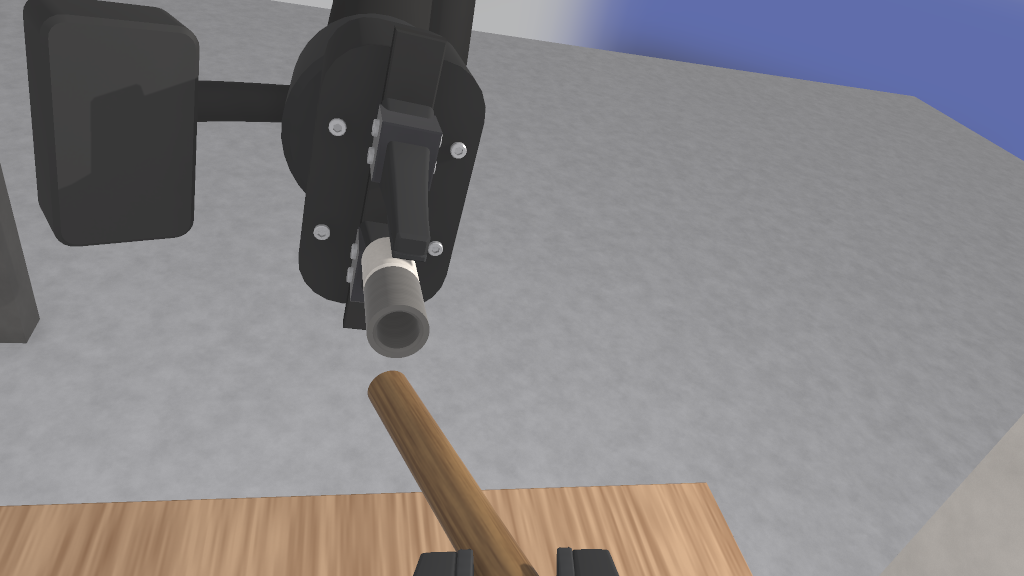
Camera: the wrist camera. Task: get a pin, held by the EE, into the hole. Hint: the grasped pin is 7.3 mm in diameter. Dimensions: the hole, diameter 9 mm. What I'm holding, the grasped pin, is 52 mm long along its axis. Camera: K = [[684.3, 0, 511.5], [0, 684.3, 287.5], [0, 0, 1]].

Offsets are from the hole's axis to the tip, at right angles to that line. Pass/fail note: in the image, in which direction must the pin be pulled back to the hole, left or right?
Right
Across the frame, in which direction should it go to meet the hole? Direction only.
right
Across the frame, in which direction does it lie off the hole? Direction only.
left
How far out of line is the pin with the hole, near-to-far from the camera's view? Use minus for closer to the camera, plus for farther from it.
-3.5 mm
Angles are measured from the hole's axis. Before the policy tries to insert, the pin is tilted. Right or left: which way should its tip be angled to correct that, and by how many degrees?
Right, 16 degrees
